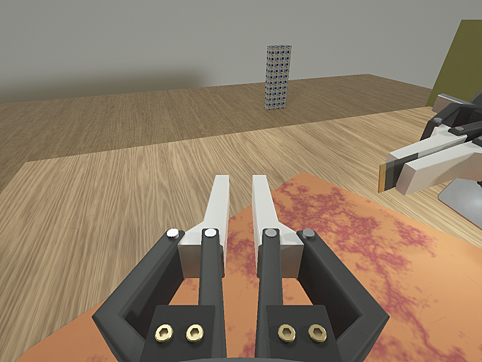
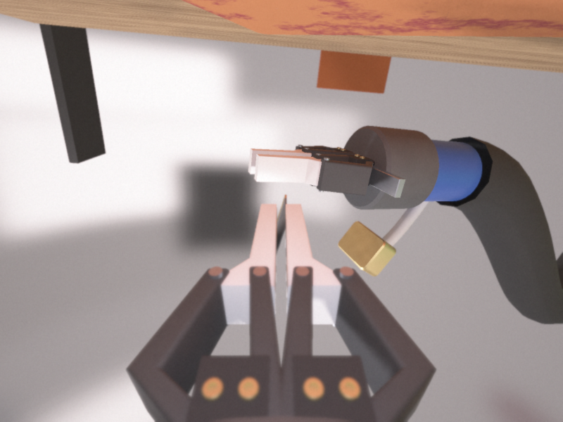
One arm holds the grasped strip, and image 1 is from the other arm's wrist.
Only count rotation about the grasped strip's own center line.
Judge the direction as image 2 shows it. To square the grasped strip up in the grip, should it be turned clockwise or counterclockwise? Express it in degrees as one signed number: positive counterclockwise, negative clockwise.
15.2
